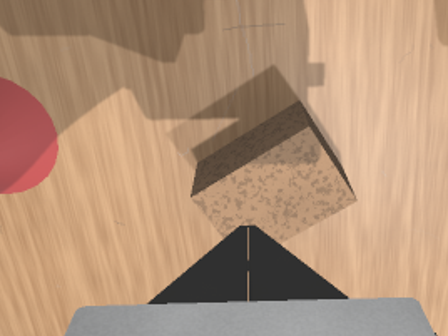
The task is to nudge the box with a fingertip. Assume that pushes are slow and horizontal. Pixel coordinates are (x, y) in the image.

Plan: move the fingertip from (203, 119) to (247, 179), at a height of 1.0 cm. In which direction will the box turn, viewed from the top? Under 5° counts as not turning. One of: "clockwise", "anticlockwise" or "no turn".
anticlockwise
